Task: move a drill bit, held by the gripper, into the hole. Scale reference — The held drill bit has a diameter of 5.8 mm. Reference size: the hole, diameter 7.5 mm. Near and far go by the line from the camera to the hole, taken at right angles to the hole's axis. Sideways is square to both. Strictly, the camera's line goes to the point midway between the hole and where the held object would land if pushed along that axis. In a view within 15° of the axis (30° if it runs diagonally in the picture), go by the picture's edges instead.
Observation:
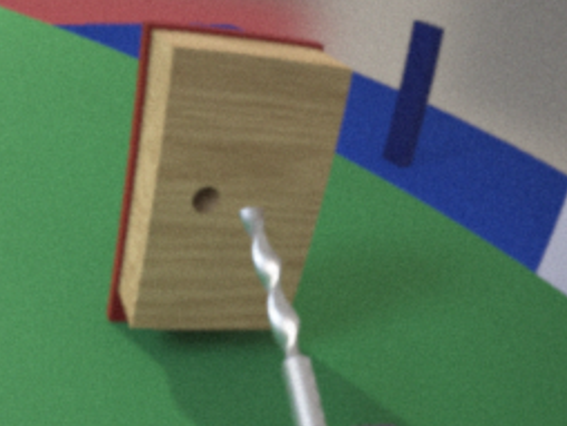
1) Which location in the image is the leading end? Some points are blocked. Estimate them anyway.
(251, 211)

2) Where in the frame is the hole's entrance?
(206, 200)

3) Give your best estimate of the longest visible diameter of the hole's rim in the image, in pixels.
30 px

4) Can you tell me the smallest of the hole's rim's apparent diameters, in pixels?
26 px

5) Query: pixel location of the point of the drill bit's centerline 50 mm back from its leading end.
(307, 412)

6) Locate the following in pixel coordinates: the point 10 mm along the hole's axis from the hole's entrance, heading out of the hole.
(218, 218)

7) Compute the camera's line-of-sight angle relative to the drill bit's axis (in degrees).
49 deg

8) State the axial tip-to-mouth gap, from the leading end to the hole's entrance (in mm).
18.1 mm

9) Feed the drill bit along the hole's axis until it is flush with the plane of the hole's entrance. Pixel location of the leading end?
(225, 177)

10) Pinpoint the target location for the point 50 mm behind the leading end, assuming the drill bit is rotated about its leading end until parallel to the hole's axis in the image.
(349, 351)

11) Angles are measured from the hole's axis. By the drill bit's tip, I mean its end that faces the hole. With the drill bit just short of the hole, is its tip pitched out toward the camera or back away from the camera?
Out toward the camera

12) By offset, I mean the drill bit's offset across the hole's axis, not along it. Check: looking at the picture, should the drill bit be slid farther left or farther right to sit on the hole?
Farther left

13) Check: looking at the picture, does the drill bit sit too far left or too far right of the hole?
Too far right

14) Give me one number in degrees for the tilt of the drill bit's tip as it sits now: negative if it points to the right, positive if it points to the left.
-14°

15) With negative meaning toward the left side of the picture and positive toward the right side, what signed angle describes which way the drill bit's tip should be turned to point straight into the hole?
-14°

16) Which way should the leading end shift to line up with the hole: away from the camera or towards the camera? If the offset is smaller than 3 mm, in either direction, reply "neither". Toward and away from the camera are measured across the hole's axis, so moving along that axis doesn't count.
neither

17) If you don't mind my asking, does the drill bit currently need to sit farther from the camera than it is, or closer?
farther
